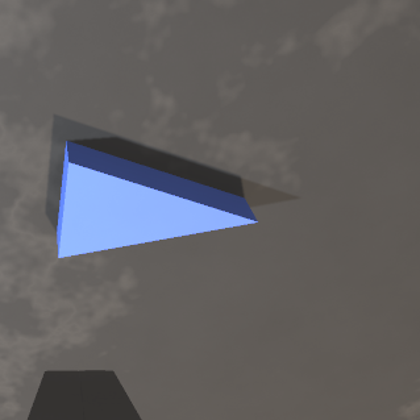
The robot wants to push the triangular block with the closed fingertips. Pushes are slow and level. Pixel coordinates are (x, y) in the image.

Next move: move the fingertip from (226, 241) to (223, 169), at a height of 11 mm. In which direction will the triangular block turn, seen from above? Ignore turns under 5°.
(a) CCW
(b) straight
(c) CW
a
